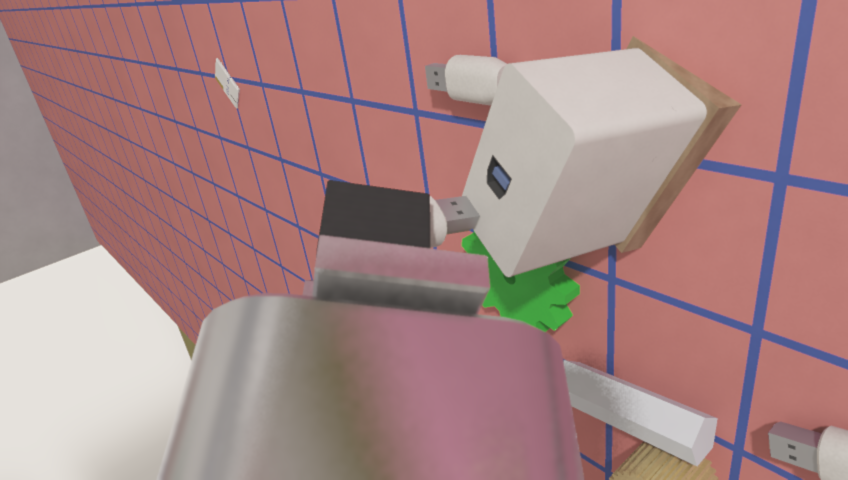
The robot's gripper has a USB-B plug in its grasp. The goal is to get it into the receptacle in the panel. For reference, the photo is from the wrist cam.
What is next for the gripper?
Tilt the USB-B plug's back end 4° toward the bottom of the picture and 5° further from the camera, pivoting on its tip. Shift the USB-B plug 7.5 mm toward the top of the picture and 16.9 mm nearer to the camera. Then push it straight in.
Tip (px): (469, 214)
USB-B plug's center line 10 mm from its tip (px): (439, 219)
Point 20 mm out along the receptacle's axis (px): (428, 194)
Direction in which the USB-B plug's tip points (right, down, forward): [0.85, -0.14, 0.51]
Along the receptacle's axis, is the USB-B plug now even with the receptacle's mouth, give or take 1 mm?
Yes
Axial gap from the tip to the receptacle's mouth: 0.6 mm
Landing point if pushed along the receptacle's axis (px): (471, 214)
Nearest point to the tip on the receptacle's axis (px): (495, 179)
